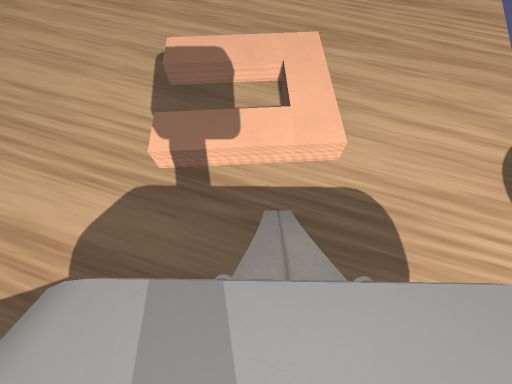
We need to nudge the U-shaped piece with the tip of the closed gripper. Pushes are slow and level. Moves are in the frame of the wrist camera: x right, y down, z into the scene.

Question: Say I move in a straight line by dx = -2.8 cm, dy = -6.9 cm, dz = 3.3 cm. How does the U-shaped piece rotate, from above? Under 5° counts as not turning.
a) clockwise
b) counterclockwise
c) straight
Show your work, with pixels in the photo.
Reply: The push goes from (277, 215) to (226, 95).
In the photo, it goes mostly up.
The center of mass is at (255, 93).
The push's line passes left of the center of mass.
Pushing up, left of the center of mass, turns it clockwise.
Answer: a

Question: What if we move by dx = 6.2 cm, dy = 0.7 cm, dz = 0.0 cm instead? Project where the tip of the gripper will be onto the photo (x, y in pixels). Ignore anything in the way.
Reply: (411, 230)

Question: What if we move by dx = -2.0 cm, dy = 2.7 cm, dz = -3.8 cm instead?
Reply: (221, 316)

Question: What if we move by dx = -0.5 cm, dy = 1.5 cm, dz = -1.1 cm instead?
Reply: (267, 254)
